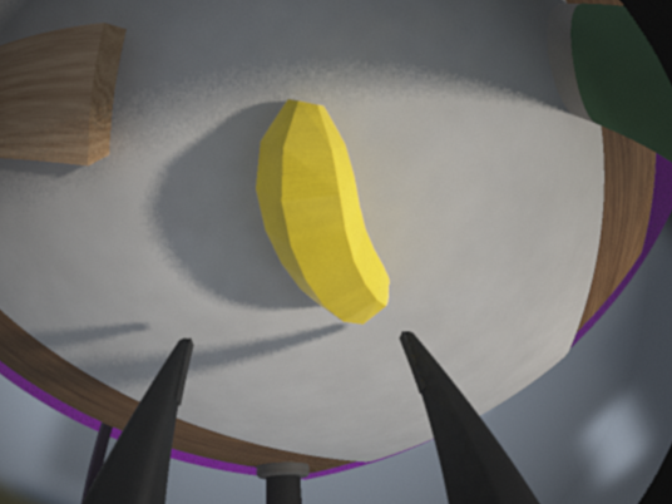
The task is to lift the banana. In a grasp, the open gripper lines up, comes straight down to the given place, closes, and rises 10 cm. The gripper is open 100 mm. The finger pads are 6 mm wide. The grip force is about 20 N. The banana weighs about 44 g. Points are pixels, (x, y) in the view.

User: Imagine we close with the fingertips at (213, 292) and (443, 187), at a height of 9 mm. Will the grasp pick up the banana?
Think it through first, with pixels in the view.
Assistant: Way in: clear.
The fingers overlap it by 18 mm from their tips.
Width at the pads: 31 mm
Once gripped, the pads press on it head-on.
Weight: about 44 g
Center of mass: (330, 241), 3 mm horizontally from the middle of where it's gripped
The pads can hold that.
Answer: Yes.
